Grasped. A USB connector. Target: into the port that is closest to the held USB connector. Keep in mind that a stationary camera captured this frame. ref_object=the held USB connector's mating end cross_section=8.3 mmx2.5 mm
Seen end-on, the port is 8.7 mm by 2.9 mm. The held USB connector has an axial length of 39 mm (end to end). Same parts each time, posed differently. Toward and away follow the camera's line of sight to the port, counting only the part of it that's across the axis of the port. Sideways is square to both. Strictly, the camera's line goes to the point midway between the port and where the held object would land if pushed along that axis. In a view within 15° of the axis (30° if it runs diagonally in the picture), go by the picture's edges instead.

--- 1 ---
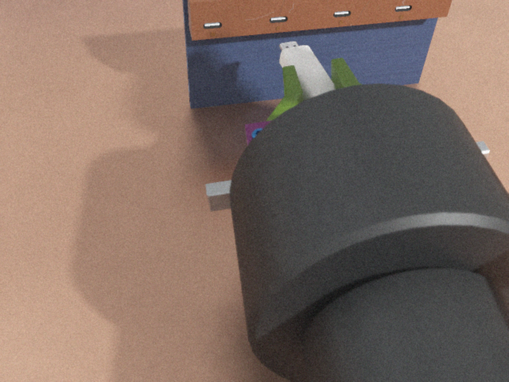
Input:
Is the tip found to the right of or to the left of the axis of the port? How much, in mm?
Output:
0.8 mm left

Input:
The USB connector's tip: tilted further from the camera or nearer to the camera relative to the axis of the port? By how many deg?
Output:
9° nearer

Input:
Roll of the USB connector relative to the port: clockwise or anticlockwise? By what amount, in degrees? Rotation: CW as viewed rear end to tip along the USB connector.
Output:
3° clockwise
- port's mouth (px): [278, 19]
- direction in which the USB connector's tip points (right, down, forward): [-0.36, -0.75, 0.55]

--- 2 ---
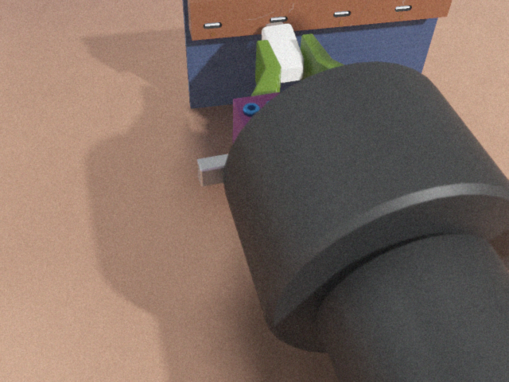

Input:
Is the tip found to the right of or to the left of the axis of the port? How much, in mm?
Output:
2.8 mm left

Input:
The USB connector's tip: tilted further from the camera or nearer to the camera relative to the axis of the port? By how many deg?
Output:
2° further

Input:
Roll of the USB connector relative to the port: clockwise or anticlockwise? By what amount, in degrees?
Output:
6° anticlockwise
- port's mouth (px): [278, 19]
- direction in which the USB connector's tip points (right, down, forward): [-0.14, -0.72, 0.68]

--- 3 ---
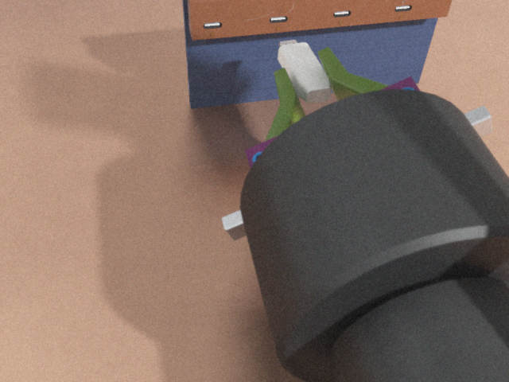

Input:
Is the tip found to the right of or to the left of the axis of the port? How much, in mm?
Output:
0.7 mm left

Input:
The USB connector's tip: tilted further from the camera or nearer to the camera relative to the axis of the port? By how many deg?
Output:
2° nearer

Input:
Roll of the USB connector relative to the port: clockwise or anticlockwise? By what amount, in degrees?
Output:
1° clockwise
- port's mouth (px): [278, 19]
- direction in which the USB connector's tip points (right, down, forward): [-0.28, -0.71, 0.65]

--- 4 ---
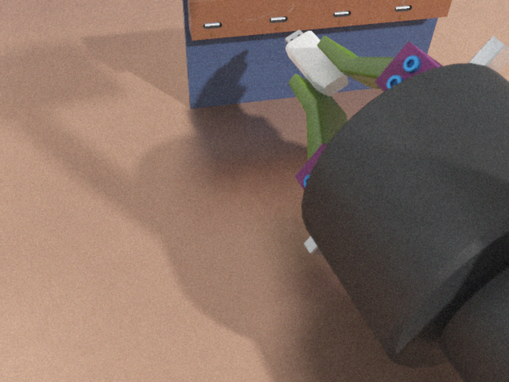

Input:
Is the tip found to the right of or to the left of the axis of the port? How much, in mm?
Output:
2.7 mm right

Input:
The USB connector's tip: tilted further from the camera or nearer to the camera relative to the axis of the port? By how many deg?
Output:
5° nearer

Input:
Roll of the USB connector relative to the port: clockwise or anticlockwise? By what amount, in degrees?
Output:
23° anticlockwise
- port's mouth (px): [278, 19]
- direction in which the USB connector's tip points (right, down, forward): [-0.40, -0.68, 0.62]
